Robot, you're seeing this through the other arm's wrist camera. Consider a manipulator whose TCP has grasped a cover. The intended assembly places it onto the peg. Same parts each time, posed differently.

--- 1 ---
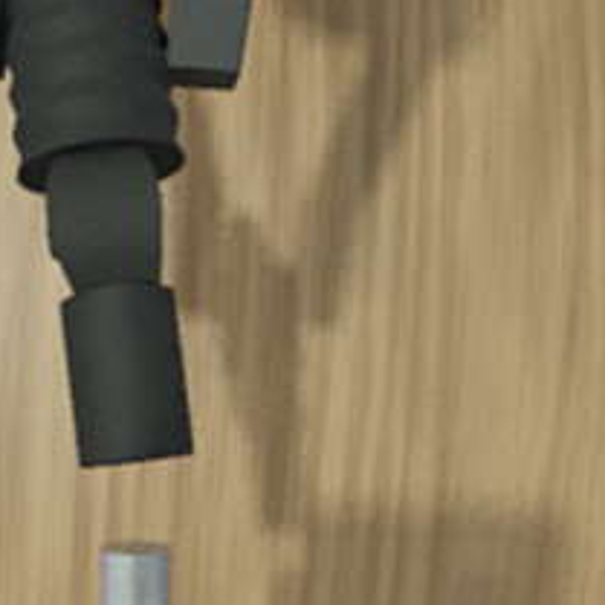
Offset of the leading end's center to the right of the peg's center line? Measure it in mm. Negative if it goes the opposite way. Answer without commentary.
0
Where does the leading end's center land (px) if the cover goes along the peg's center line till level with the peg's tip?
[136, 534]

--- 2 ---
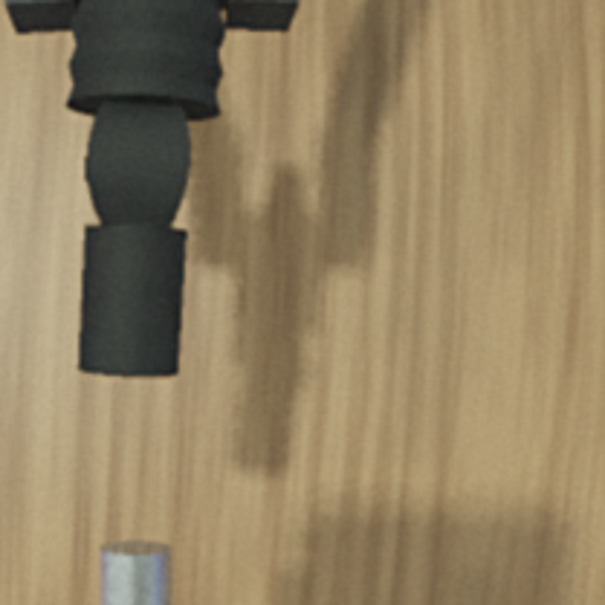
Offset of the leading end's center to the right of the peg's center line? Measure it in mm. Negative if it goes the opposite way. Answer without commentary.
-1
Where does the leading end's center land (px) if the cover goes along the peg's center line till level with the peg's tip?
[127, 509]

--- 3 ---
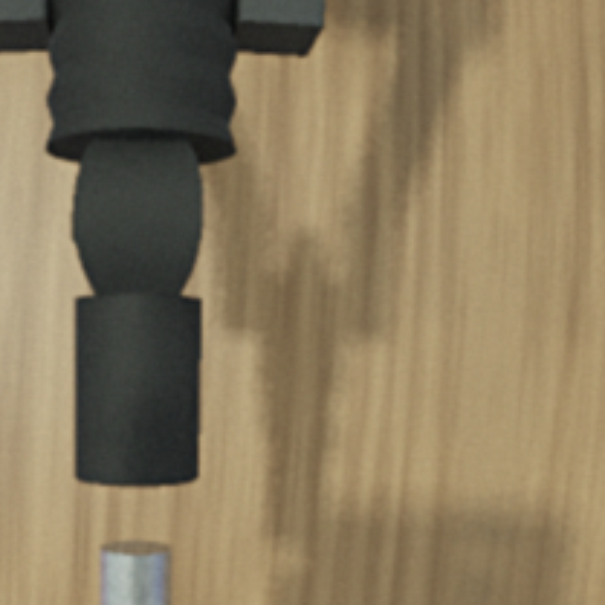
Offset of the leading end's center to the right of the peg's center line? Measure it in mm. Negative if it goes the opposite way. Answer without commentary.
0
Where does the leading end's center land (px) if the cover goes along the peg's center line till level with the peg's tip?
[136, 547]

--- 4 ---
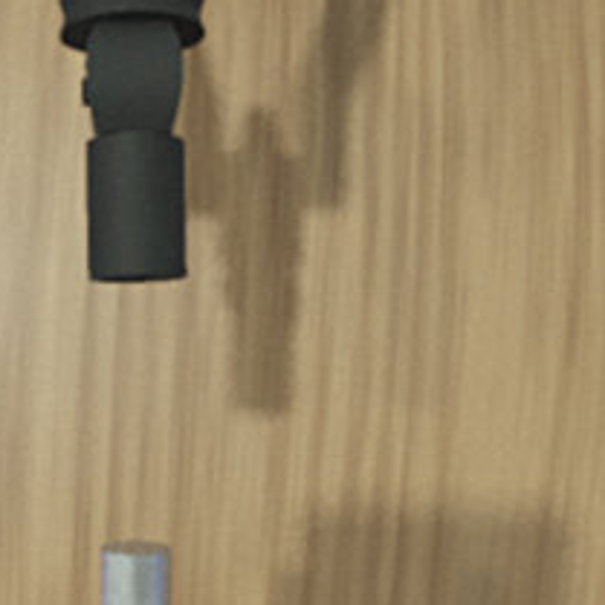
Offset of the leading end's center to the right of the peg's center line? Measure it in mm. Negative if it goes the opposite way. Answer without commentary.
0
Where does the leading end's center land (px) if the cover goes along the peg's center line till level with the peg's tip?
[135, 504]

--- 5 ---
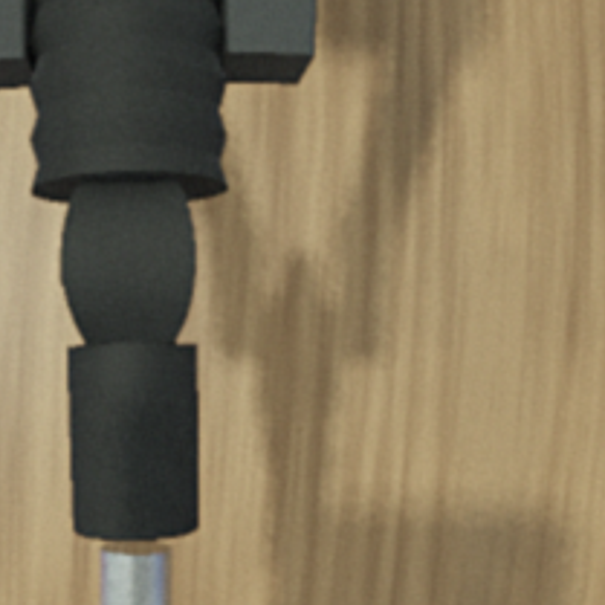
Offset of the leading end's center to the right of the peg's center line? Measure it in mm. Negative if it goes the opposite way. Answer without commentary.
0
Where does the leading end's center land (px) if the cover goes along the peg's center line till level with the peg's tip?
[136, 553]

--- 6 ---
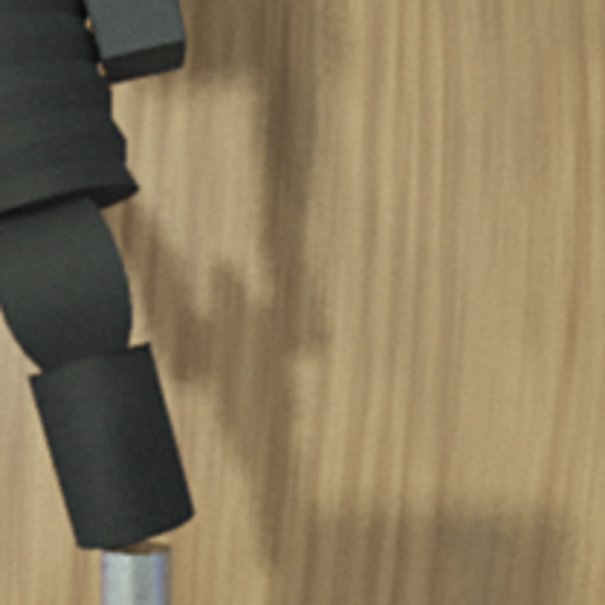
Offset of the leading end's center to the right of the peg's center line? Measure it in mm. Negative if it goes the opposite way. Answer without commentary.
0
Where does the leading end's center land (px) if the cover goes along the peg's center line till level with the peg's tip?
[136, 547]

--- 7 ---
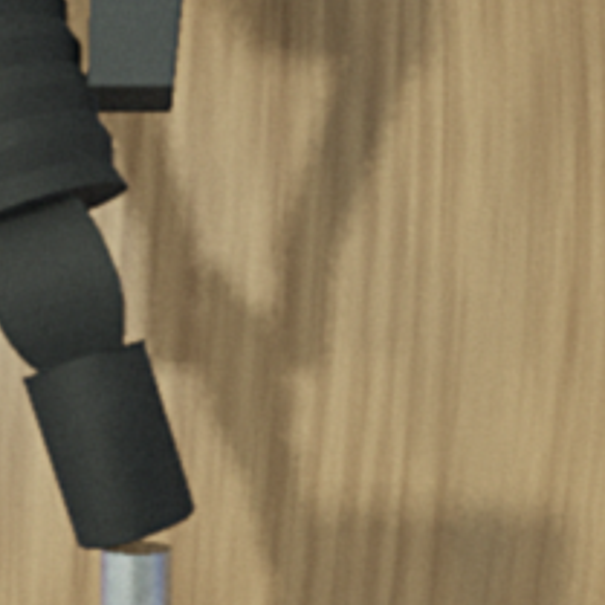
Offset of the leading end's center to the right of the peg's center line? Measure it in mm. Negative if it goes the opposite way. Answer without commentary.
0
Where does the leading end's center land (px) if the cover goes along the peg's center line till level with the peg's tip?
[137, 547]
